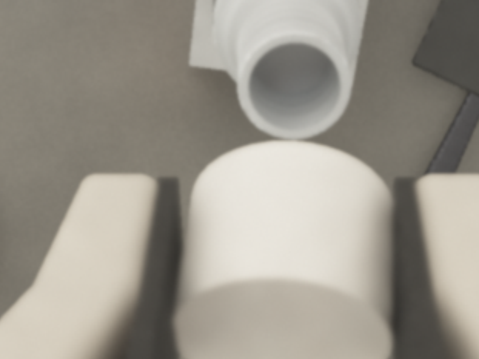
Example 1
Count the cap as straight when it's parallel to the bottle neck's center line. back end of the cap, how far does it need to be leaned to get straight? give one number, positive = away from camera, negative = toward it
-23°
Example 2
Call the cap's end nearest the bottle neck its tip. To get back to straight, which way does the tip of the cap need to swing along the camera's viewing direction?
Away from the camera
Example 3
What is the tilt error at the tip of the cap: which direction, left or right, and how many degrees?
Right, 8°
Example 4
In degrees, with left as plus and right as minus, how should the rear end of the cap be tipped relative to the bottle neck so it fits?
-8°
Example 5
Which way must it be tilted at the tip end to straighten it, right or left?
left
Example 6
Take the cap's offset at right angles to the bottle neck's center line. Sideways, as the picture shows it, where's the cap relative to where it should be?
Too far left
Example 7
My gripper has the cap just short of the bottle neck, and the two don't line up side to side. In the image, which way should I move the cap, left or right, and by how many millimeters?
Right, 1.8 mm
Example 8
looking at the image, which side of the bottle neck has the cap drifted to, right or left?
left
